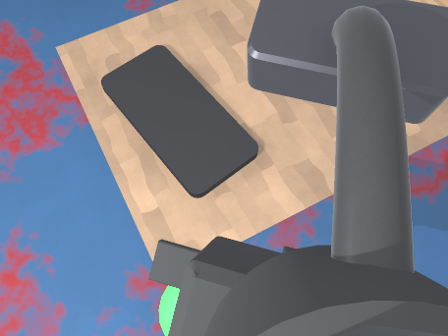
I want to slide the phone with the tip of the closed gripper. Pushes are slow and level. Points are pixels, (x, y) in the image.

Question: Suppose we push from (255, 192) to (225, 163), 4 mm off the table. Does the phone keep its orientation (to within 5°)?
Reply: Yes
